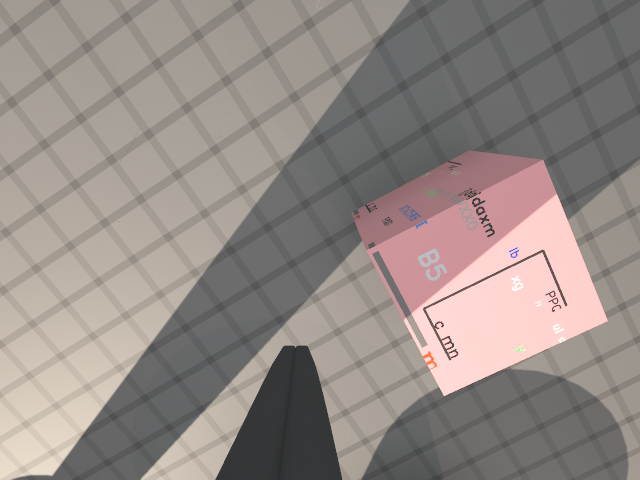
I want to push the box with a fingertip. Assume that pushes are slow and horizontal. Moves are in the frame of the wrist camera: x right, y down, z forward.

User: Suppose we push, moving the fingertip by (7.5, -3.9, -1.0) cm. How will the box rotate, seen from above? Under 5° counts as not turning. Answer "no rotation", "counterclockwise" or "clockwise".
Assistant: no rotation

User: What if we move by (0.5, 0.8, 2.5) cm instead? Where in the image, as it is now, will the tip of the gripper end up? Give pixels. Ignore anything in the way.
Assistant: (308, 358)
